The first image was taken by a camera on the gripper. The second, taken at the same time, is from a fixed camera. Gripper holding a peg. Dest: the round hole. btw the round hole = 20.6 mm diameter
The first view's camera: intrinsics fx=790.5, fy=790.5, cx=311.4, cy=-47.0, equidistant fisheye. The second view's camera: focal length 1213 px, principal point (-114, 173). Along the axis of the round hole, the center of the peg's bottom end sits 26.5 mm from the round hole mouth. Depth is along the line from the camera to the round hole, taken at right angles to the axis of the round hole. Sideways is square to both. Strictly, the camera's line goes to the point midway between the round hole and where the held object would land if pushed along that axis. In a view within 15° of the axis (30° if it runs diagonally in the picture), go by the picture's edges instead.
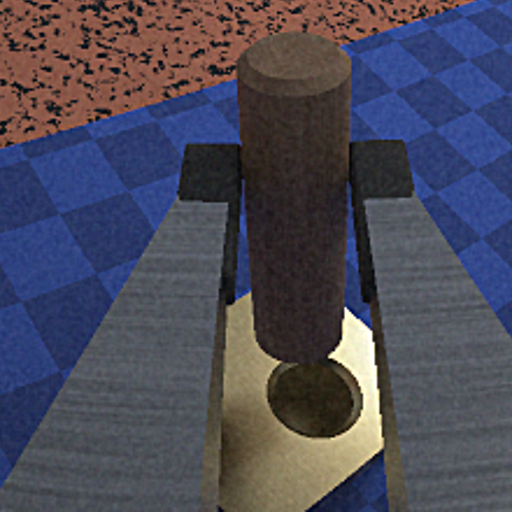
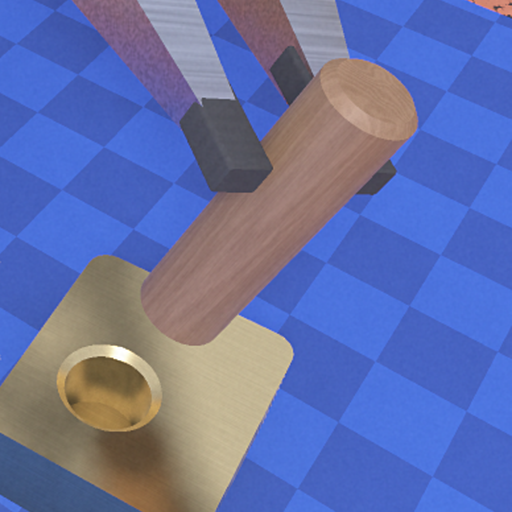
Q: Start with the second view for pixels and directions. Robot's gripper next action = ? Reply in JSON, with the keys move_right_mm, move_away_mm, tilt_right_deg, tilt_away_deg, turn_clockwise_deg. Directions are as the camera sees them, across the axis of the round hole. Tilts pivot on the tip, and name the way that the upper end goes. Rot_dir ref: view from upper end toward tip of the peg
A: {"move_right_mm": -9.1, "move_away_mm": -5.2, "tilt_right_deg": -16, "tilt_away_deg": -2, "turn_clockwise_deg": 0}
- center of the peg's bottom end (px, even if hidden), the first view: (299, 335)
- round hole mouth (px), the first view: (315, 395)
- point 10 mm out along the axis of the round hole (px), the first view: (325, 377)
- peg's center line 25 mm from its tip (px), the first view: (297, 258)
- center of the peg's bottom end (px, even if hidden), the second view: (176, 312)
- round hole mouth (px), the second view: (109, 386)
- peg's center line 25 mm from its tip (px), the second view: (235, 247)
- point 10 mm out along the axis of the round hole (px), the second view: (116, 361)
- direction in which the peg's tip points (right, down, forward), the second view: [-0.31, 0.62, 0.72]
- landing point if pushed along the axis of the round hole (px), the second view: (152, 383)
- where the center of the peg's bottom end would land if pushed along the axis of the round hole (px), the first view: (273, 386)
